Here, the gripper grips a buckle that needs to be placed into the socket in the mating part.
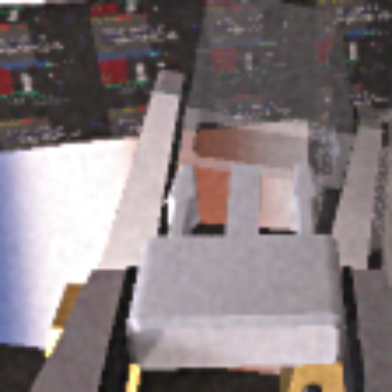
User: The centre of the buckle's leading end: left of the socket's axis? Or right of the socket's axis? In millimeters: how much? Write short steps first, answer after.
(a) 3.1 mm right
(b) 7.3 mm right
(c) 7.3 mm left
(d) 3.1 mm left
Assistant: Tip at (245, 178), socket at (266, 149)
Gap along the axis ≈ 7.6 mm
Pushed straight in, it lands at (247, 151)
Its miss has a component of 18.9 px left
Scale that way ≈ 6.12 px/mm
Offset = 18.9 / 6.12 = 3.1 mm
Final answer: d
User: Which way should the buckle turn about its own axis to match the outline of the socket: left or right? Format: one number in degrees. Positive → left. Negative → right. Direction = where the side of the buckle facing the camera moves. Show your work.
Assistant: Across its tip, its midline runs from (180, 178) to (310, 177)
Matched to the socket, that would run from (181, 168) to (308, 187)
So it's rolled about 11° left
Final answer: -11
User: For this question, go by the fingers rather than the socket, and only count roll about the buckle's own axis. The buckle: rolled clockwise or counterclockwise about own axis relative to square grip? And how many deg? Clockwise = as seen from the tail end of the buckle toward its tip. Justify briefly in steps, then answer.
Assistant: Across its tip, its midline runs from (180, 178) to (310, 177)
Square in the fingers, that would run from (180, 177) to (310, 178)
So it's rolled about 1° counterclockwise
Final answer: 1 degree counterclockwise
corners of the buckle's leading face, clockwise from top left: (179, 163), (310, 163), (309, 192), (181, 192)
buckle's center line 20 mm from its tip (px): (241, 262)
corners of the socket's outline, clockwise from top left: (197, 120), (340, 144), (331, 177), (191, 155)
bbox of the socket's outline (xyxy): [191, 120, 340, 177]
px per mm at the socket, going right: 6.1
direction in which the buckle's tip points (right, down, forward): [-0.09, -0.51, 0.86]
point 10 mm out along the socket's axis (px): (265, 184)
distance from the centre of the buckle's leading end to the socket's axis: 3.1 mm
